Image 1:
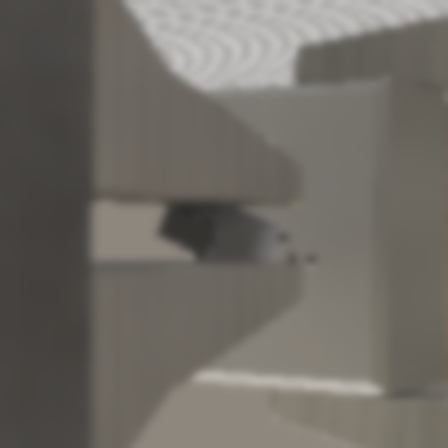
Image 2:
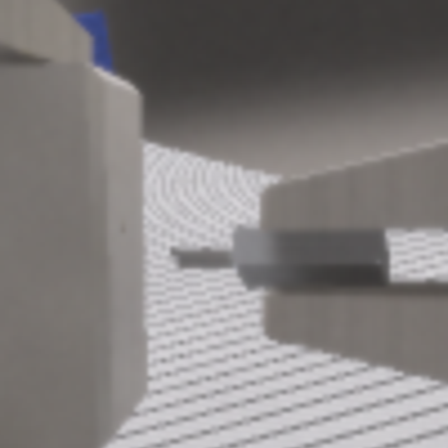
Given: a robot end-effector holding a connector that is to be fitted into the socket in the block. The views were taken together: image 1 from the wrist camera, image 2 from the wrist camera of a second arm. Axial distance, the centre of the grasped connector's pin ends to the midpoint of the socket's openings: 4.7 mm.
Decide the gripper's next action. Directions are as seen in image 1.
Swing the connector's rear end 9° away from the camera, pivoting on its tip. Turn it 25° counterclockwise, as seen from its rear end. Shift the connector 3.0 mm down in the image. Then push it straight in.
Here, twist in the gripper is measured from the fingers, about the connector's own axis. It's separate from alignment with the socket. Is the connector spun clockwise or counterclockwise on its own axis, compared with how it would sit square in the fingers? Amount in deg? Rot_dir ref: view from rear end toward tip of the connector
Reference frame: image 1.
Unclear from this view: somewhere between 48° clockwise and 7° clockwise. I'd look again from closer, or from another side.
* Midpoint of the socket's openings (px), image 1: x=300, y=260
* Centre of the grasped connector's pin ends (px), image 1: x=275, y=232
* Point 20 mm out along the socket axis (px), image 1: x=189, y=264
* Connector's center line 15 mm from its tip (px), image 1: x=209, y=231
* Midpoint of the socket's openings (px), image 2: x=123, y=226
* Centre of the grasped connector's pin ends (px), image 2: x=174, y=258
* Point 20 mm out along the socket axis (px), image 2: x=341, y=222
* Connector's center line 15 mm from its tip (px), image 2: x=336, y=258
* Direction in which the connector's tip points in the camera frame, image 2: [-0.97, 0.00, 0.25]
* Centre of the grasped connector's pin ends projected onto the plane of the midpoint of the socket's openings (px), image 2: x=124, y=258
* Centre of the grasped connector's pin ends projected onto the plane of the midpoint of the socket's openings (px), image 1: x=299, y=232
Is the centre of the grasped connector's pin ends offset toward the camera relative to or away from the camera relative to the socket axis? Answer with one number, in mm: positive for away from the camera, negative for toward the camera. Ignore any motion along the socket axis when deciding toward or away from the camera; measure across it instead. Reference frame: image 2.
0.3
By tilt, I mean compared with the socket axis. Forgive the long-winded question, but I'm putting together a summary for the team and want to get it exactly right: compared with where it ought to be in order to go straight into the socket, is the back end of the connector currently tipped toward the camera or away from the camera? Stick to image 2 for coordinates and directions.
Toward
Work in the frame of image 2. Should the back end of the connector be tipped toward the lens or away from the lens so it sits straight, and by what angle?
Away from the lens, 9°
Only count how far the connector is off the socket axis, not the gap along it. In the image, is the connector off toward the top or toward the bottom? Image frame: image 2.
Bottom
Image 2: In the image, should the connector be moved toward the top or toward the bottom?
Top
